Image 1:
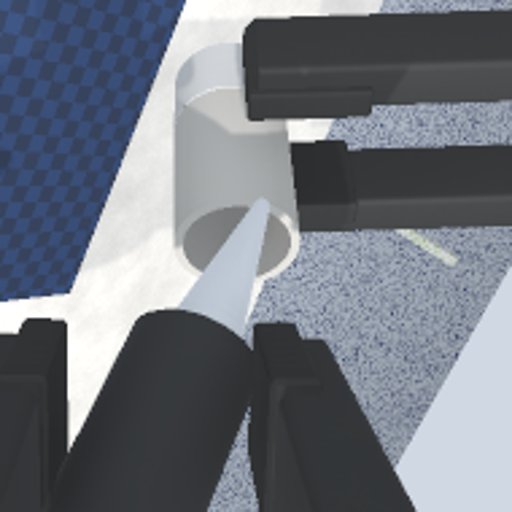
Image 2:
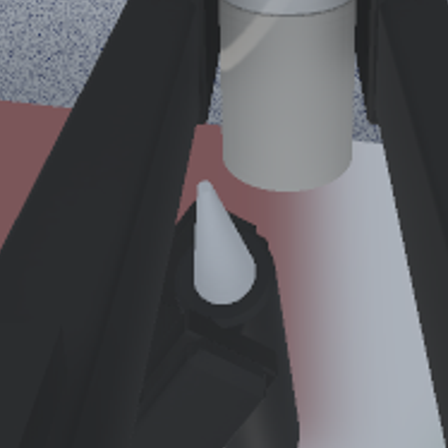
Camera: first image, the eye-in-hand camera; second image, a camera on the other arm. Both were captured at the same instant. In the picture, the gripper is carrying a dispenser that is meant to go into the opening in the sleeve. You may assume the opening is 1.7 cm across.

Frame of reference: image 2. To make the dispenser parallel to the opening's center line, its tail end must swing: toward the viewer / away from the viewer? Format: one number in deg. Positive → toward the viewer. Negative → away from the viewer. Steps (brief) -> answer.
Tip at (204, 186)
50 mm back along its center line: (239, 337)
If it were straight, that would be at (213, 442)
The difference has a component of 86.7 px away from the viewer
At about 4.7 px/mm, that's 86.7 / 4.7 = 18.4 mm
Its tail end leans asin(18.4 / 50) = 22° that way, so its tip points toward the viewer
So: 22
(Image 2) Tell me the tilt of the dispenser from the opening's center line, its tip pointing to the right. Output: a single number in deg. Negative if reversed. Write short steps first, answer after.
Tip at (204, 186)
50 mm back along its center line: (239, 337)
If it were straight, that would be at (213, 442)
The difference has a component of 25.1 px to the right
At about 5.6 px/mm, that's 25.1 / 5.6 = 4.5 mm
Its tail end leans asin(4.5 / 50) = 5° that way, so its tip points to the left
So: -5
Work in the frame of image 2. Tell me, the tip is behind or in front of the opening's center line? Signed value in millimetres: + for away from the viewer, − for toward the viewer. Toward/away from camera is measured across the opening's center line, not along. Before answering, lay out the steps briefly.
Image 2: tip at (204, 186), opening at (287, 152)
Image 1: tip at (263, 203), opening at (236, 244)
Let g be the gap along the axis, d the offset away from image 2's camera, and s the offset to the right in image 2
s ≈ -12.7 mm
In image 2 it looks 5.0 mm out along the axis: 0.84 g - 0.54 d - 0.03 s = 5.0
In image 1 it looks 4.1 mm across the axis (right is positive): -1.0 d - 0.1 s = 4.1
Solving: g = 3.7 mm, d = -2.8 mm
So: -2.8
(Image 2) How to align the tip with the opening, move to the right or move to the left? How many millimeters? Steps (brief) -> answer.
Tip at (204, 186), opening at (287, 152)
Gap along the axis ≈ 3.6 mm
Pushed straight in, it lands at (203, 165)
Its miss has a component of 83.9 px to the left
Scale that way ≈ 6.62 px/mm
Offset = 83.9 / 6.62 = 12.7 mm
So: Right, 12.7 mm
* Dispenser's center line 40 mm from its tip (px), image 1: (155, 442)
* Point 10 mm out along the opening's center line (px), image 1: (239, 294)
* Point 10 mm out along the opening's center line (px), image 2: (287, 208)
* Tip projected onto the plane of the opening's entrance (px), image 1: (261, 186)
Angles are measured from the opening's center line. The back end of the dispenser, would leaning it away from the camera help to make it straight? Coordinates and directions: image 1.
No
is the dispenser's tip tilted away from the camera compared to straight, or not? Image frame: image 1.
no
